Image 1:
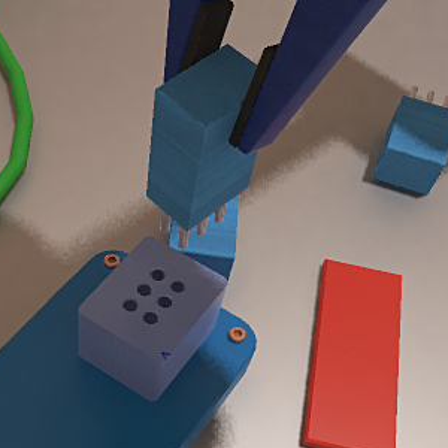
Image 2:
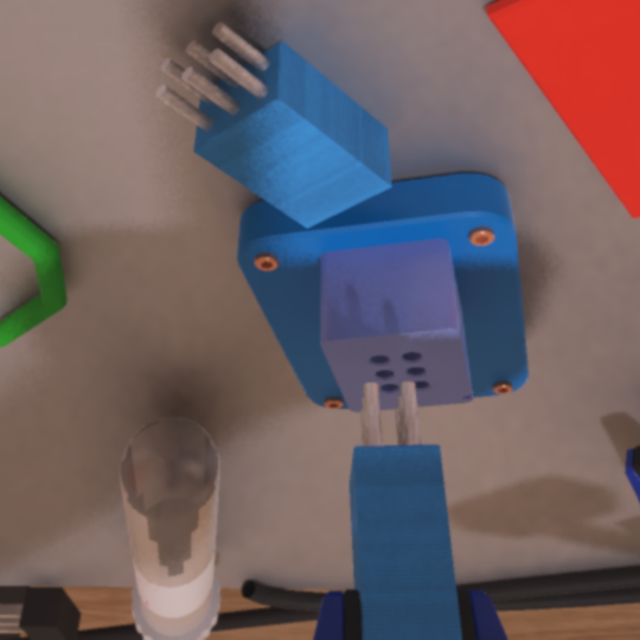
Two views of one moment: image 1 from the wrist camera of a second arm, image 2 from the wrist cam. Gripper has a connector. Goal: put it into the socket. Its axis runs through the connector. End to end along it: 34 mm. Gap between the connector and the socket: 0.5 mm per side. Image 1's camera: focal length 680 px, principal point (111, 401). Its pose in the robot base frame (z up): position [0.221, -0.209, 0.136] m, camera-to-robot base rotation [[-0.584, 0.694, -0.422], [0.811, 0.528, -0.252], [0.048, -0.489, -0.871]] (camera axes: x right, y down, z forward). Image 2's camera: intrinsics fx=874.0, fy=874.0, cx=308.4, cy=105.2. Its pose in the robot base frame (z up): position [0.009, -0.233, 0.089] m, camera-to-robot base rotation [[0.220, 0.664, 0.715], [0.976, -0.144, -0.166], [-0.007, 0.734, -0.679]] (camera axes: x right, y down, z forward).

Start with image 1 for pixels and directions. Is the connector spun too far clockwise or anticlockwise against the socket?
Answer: clockwise
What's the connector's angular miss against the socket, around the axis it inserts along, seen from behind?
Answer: 12.7 degrees clockwise
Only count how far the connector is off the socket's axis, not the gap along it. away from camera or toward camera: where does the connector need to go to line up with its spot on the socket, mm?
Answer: toward camera, 11.9 mm
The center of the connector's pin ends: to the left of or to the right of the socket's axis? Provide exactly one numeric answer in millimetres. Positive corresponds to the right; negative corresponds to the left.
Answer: 4.7
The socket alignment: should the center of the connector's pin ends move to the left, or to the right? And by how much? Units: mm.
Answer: left, 4.7 mm
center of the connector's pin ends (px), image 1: (191, 224)
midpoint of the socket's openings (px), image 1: (154, 295)
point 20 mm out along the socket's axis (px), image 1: (166, 226)
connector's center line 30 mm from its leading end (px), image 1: (213, 102)
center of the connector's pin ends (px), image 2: (386, 397)
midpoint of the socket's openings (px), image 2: (400, 373)
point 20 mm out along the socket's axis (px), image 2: (409, 503)
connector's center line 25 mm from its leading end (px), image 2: (402, 595)
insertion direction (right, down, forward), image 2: [0.01, -0.73, 0.68]
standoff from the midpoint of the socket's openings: 9.6 mm
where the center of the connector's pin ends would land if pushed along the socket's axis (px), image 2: (383, 336)
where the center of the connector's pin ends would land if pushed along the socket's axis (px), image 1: (184, 256)
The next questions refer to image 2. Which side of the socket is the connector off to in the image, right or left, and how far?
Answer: Left, 2.3 mm
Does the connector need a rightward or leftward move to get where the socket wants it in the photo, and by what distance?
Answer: Rightward, 2.3 mm
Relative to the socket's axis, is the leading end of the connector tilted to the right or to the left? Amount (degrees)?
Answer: left, 1.3 degrees
